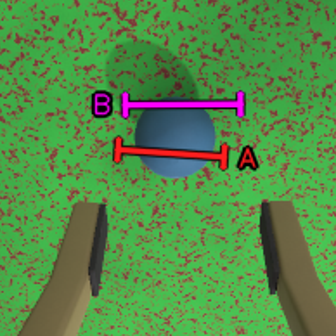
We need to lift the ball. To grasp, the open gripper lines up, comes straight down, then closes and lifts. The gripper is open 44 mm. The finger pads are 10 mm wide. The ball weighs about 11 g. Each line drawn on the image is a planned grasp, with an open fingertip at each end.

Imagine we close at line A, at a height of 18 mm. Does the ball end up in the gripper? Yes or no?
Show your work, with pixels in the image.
Open fingertips: (117, 149) and (224, 156)
Way in: clear.
The fingers overlap it by 15 mm from their tips.
Width at the pads: 31 mm
Once gripped, the pads press on it about 15° from head-on.
Weight: about 11 g
Center of mass: (174, 137), 7 mm horizontally from the middle of where it's gripped
The pads can hold that.
Answer: Yes
